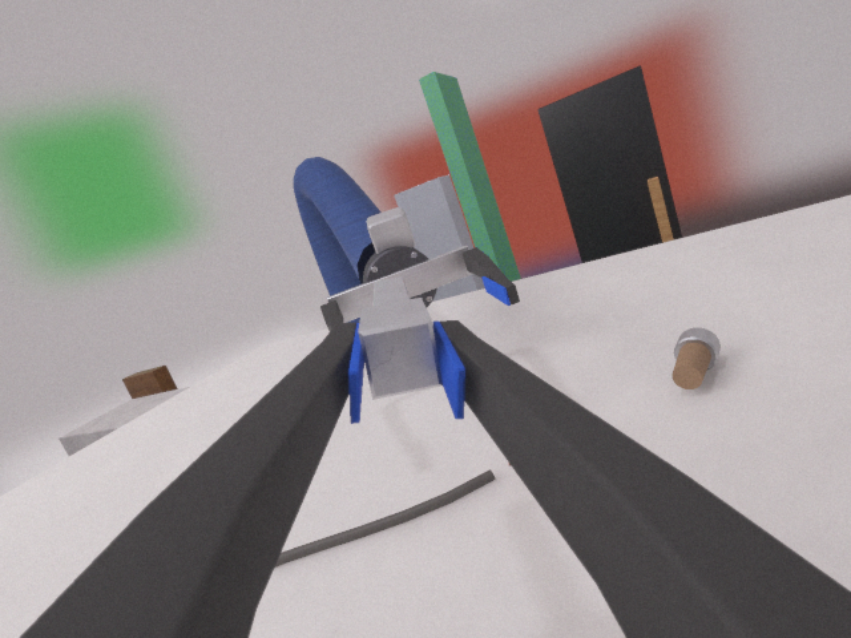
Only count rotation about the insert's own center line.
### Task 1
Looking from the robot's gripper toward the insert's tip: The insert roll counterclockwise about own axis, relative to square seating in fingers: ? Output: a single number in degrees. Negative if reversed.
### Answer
10
